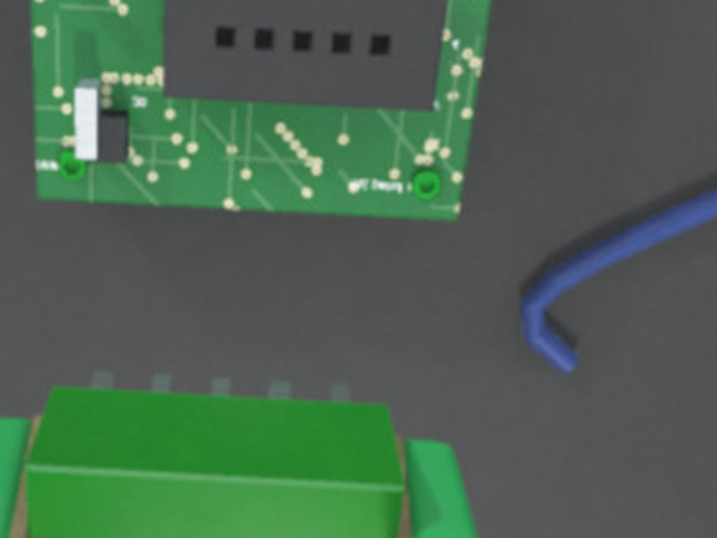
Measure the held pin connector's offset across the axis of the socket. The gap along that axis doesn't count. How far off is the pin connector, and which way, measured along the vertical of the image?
17.4 mm toward the bottom

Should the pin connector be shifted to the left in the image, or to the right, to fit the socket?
It should be shifted to the right.
